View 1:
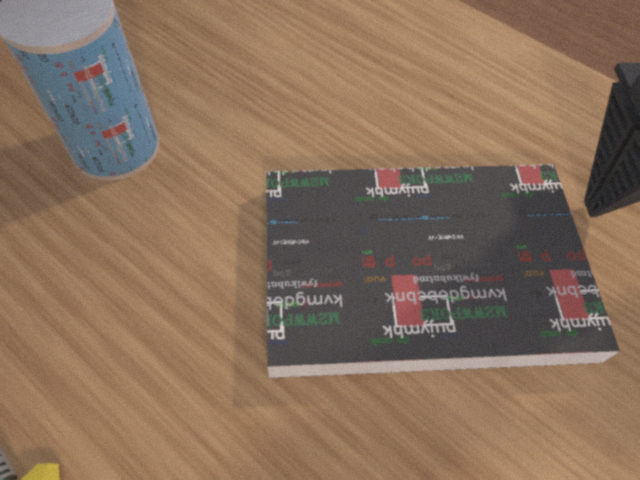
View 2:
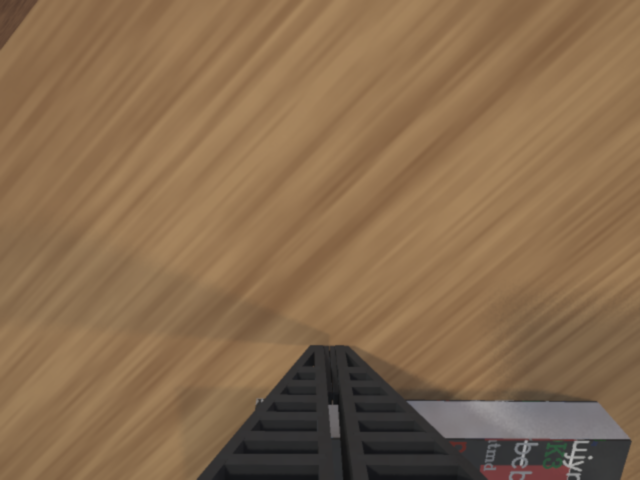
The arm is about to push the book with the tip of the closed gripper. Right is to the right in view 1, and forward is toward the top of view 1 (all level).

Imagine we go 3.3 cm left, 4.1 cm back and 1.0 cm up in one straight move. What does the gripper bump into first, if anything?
The book
